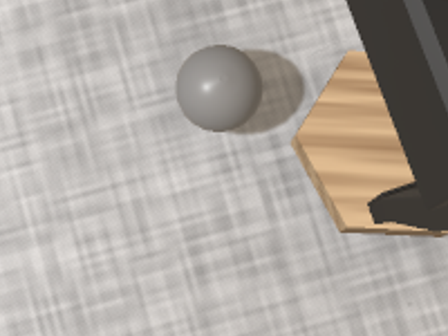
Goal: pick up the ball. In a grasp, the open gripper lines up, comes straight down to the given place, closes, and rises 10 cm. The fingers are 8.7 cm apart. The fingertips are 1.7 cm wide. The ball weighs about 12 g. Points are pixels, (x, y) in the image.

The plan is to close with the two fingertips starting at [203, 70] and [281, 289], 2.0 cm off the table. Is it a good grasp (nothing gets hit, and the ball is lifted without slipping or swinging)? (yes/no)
no
